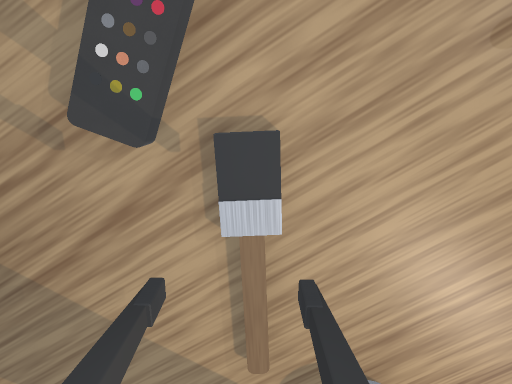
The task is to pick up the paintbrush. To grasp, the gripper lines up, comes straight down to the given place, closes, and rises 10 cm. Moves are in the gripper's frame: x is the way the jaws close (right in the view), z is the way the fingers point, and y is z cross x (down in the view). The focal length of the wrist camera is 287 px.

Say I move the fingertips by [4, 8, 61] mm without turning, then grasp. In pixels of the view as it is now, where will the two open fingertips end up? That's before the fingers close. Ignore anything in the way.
[199, 245] and [290, 246]

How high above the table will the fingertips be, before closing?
16 mm

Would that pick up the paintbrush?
No.
